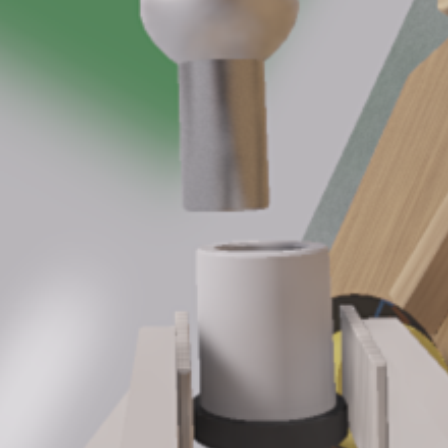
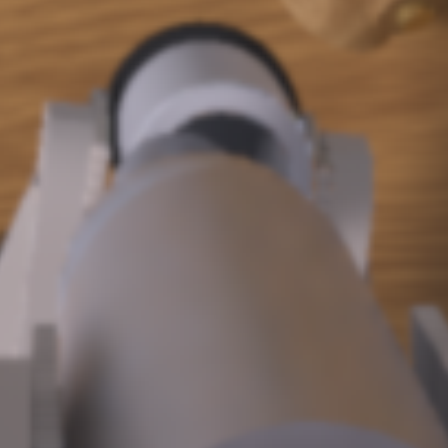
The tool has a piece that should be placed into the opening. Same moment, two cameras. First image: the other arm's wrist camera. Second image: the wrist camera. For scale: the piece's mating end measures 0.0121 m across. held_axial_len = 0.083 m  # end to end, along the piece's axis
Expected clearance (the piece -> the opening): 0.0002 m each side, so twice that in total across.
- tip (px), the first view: (226, 208)
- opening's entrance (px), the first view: (262, 246)
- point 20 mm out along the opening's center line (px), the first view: (256, 100)
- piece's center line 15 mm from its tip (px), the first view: (222, 99)
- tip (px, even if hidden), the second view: (175, 195)
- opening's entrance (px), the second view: (222, 177)
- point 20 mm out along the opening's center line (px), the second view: (246, 239)
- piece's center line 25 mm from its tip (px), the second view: (199, 284)
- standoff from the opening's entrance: 5.3 mm
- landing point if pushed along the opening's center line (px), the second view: (171, 179)
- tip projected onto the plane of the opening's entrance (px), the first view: (227, 248)
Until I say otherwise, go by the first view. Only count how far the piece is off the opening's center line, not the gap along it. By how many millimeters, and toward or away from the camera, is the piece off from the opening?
1.1 mm toward the camera.
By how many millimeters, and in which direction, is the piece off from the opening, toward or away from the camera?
1.1 mm toward the camera
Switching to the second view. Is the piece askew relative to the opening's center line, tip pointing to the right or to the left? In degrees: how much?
0°
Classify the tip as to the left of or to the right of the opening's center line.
left
